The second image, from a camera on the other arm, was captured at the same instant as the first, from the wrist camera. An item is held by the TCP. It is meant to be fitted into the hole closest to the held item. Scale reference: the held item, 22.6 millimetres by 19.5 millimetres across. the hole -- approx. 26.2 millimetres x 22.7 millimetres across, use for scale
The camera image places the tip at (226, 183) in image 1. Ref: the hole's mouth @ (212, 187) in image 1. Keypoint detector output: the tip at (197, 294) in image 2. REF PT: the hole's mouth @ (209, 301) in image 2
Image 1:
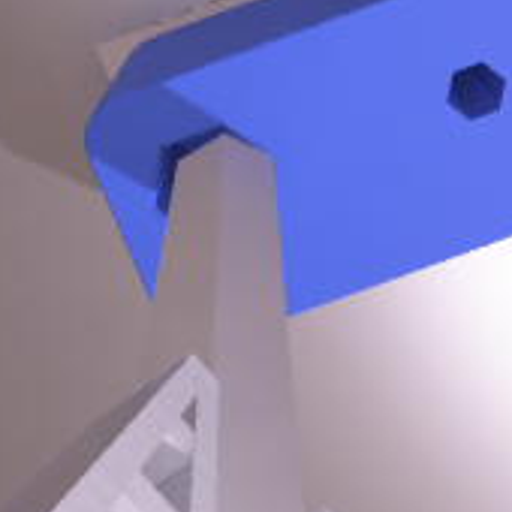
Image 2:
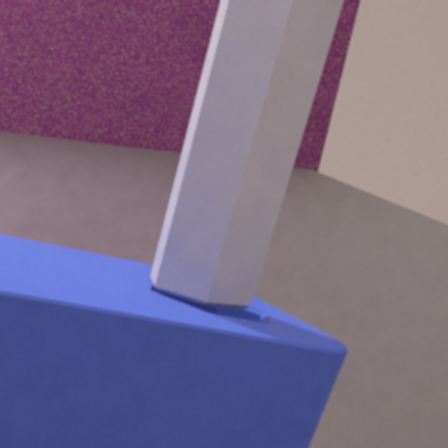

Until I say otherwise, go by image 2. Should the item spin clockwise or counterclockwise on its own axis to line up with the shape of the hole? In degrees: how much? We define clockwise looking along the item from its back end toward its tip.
clockwise, 11 degrees

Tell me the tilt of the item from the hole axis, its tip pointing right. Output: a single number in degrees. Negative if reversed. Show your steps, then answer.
Tip at (197, 294)
50 mm back along its center line: (270, 32)
If it were straight, that would be at (282, 35)
The difference has a component of 11.8 px left
At about 5.5 px/mm, that's 11.8 / 5.5 = 2.1 mm
Its back end leans asin(2.1 / 50) = 2° that way, so its tip points right
Final answer: 2

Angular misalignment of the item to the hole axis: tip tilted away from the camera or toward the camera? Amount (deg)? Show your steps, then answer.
If it were straight, the item would be seen about 81° from end-on
It's seen about 80° from end-on
Its back end leans 81 - 80 = 1° toward the camera, so its tip points away from the camera
Final answer: away, 1 degree
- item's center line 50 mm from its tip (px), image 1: (220, 314)
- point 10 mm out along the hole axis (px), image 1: (208, 208)
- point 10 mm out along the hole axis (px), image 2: (225, 254)
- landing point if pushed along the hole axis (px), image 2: (196, 298)
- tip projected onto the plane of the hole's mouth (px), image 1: (226, 181)

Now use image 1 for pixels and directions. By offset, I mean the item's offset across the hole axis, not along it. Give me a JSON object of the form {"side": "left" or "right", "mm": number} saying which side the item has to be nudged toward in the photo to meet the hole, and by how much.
{"side": "left", "mm": 2.9}

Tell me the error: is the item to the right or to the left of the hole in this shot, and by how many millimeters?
To the right, 2.9 millimeters

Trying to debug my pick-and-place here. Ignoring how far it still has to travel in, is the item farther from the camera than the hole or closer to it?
Closer
